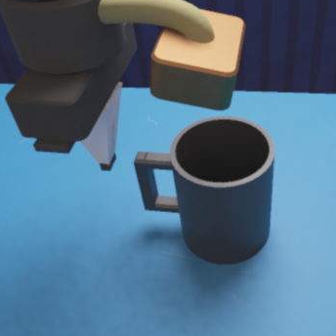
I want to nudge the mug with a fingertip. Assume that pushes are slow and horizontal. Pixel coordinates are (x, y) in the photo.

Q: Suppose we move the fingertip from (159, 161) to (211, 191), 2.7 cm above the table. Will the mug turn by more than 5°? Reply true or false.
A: true
